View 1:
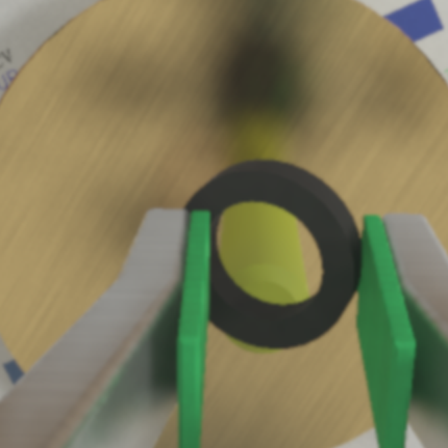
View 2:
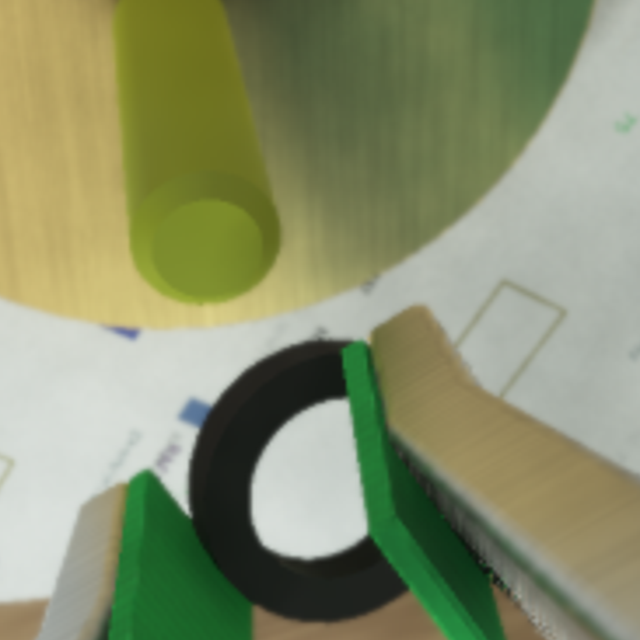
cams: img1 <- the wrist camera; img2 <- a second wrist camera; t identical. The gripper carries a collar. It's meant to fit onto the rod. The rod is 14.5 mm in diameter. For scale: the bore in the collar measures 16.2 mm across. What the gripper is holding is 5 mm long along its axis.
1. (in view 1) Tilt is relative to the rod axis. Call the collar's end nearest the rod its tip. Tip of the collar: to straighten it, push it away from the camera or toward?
Away

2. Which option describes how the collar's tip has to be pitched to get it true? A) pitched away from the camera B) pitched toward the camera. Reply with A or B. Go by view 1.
A

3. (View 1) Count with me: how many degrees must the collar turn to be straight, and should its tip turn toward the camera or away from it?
5 degrees, away from the camera.

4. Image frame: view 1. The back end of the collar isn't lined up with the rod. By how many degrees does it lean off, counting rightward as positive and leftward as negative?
-21°

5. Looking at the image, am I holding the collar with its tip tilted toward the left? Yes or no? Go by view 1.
No

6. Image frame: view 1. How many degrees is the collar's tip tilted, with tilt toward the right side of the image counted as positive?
21°

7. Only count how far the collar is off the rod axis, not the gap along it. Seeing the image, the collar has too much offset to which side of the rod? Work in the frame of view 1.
The right

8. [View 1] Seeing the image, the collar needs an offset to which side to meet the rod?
The left

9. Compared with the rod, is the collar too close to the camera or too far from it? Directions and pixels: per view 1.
Too close

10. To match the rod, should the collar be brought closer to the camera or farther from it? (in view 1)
Farther

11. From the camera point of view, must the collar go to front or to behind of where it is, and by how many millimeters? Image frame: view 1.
To behind, 16 mm
